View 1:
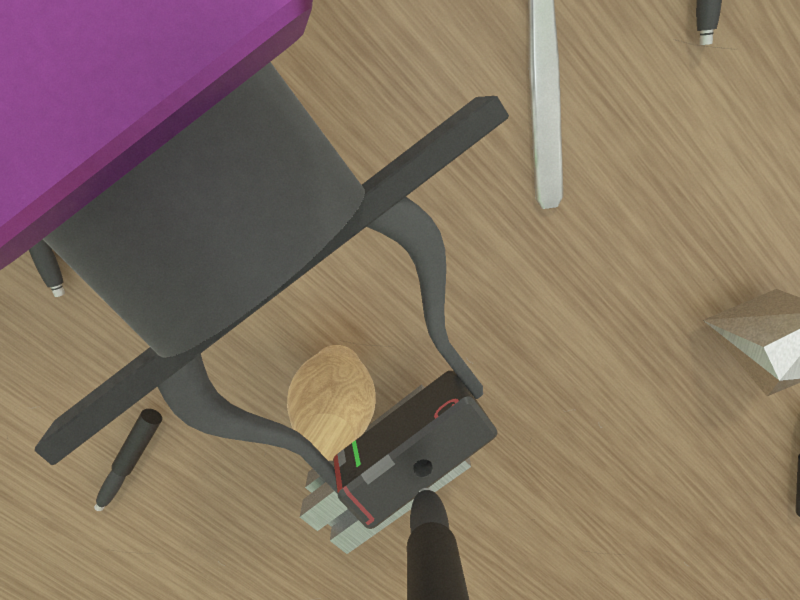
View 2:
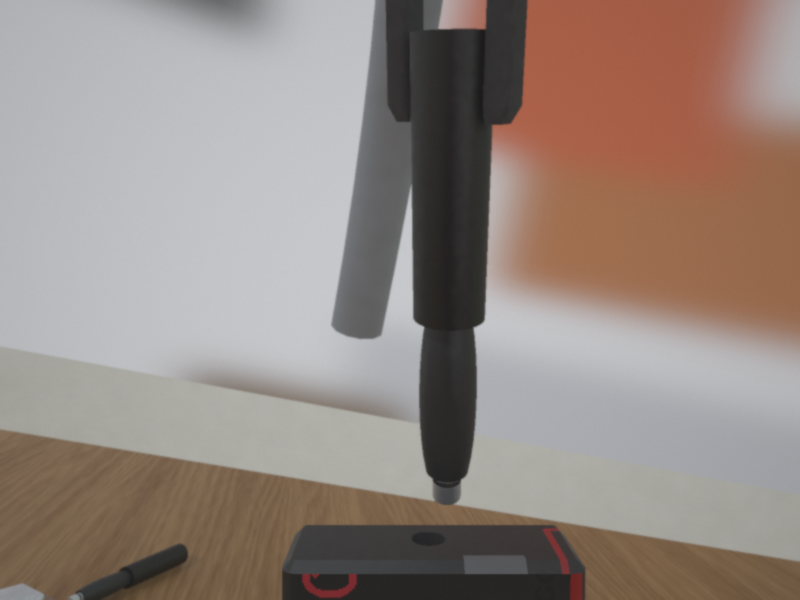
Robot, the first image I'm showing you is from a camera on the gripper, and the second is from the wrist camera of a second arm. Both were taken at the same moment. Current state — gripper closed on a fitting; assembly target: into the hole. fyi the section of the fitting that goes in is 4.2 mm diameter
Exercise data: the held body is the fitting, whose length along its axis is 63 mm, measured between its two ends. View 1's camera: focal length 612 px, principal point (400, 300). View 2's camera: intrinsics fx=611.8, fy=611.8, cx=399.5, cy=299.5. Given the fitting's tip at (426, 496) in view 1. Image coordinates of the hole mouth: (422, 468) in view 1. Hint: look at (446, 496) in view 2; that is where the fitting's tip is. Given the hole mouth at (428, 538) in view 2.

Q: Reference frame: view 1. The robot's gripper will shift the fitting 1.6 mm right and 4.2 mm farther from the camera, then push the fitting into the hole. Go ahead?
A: No. That move goes the wrong way. Swing the fitting's back end 4° right and 17° farther from the camera, pivoting on its tip. Shift the fitting 1.6 mm right and 4.2 mm closer to the camera. Then guide it straight in.
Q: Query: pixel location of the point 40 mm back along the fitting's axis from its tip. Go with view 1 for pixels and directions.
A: (435, 575)
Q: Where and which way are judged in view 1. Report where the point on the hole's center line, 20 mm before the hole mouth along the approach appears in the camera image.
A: (442, 518)
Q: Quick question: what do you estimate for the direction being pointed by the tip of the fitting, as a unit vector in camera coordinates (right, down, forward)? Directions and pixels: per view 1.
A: [0.00, -0.02, 1.00]
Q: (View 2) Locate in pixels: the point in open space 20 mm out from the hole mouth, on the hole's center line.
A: (428, 399)
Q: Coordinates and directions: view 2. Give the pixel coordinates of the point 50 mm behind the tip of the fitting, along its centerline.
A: (451, 152)
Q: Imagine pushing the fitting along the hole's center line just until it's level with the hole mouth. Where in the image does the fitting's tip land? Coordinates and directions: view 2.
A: (446, 528)
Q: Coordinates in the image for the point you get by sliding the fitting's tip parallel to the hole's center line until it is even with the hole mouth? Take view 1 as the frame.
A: (422, 485)
